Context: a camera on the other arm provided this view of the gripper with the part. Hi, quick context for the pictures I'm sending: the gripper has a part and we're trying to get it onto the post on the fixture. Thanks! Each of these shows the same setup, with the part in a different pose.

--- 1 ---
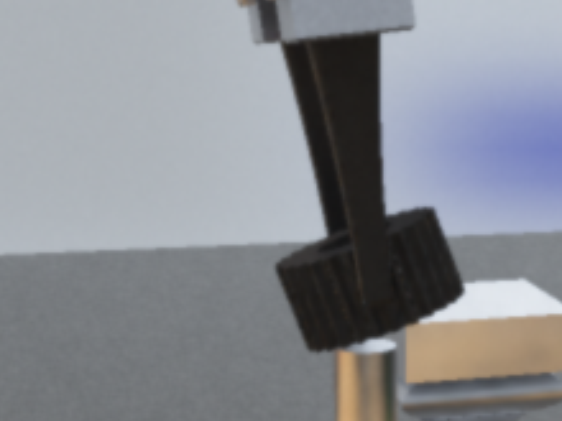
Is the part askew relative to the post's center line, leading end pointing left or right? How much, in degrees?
20° right
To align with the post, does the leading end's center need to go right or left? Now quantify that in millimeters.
3.3 mm left
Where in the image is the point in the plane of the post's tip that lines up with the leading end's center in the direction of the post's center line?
[387, 349]

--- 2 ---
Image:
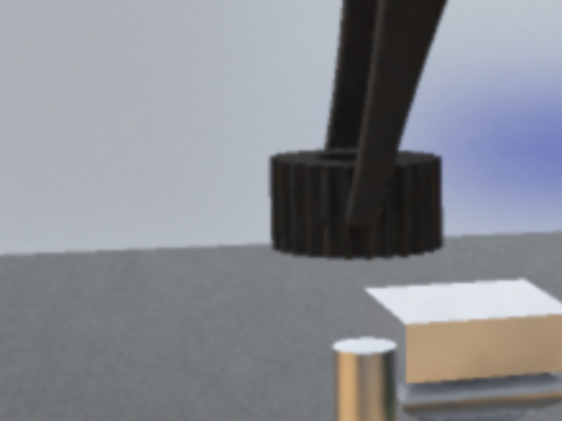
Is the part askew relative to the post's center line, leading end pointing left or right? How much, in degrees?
0°
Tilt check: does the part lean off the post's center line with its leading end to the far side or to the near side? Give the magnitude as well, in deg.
2° to the near side
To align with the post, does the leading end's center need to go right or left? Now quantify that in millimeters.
0.7 mm right
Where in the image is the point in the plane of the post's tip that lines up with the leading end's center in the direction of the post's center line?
[360, 349]

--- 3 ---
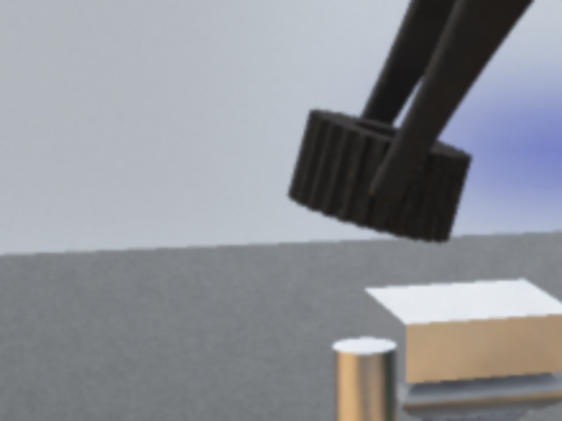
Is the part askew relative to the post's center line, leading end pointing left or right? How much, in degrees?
16° left
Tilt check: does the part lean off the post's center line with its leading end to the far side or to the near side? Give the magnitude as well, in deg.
1° to the near side
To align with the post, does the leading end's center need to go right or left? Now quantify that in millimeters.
1.0 mm left
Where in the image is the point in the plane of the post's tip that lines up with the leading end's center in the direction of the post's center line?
[371, 337]

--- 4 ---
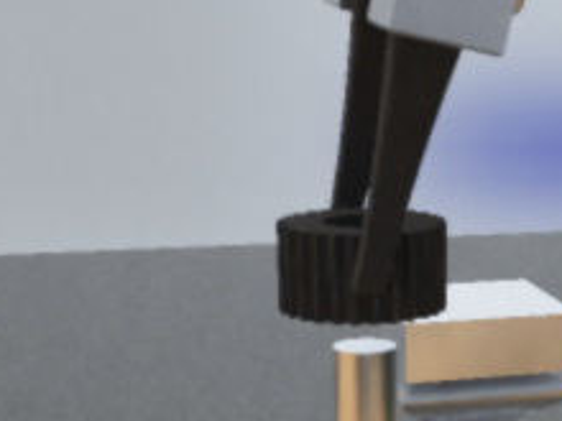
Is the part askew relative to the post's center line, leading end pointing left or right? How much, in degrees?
0°
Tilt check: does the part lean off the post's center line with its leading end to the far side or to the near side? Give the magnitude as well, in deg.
0°
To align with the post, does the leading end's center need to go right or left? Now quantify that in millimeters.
0.0 mm
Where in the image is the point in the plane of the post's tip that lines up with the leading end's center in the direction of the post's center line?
[364, 345]

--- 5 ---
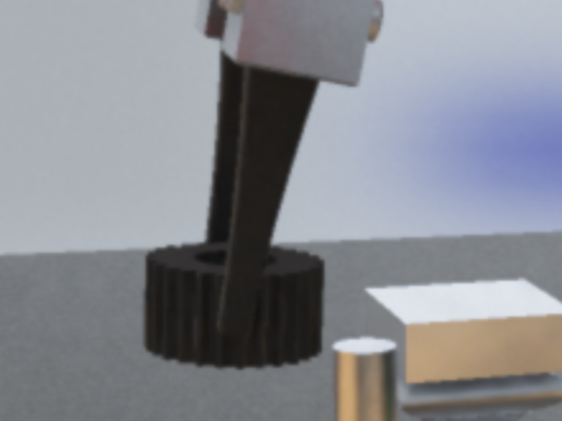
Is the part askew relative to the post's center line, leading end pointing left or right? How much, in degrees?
3° left
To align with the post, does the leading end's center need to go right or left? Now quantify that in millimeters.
18.5 mm right
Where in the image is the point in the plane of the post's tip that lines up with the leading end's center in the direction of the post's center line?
[234, 362]

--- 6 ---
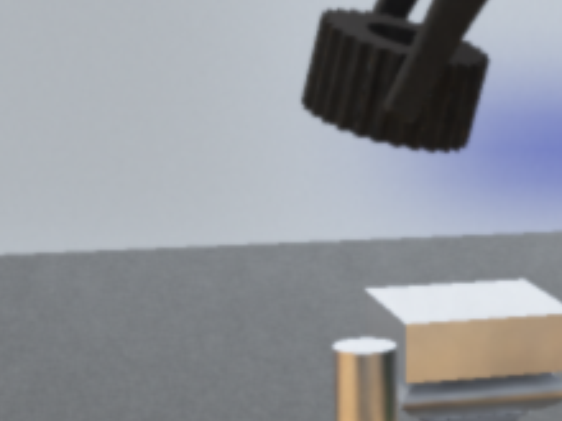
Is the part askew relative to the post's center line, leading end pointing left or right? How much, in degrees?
14° left
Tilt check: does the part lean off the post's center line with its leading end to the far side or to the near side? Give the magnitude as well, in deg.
8° to the far side
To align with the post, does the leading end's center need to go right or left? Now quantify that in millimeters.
3.6 mm left
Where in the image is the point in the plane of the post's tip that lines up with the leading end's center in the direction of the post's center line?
[389, 344]

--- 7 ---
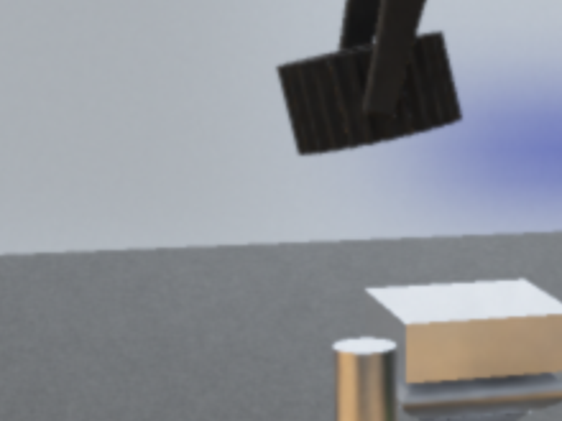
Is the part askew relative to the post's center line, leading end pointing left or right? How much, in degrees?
12° right
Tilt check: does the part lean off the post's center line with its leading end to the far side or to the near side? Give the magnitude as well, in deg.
3° to the near side
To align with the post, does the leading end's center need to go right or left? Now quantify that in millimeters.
3.0 mm left
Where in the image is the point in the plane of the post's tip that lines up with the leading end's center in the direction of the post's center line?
[384, 338]

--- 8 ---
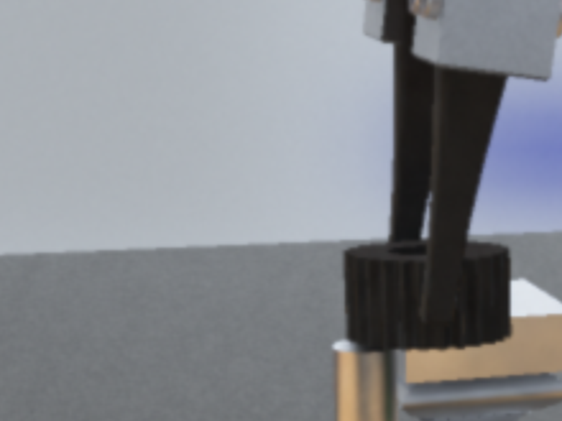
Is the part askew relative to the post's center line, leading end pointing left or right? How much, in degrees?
1° right
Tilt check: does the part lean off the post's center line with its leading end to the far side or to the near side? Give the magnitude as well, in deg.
3° to the near side
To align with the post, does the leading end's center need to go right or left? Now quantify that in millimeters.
9.5 mm left
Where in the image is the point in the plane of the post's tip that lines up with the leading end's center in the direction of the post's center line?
[429, 342]
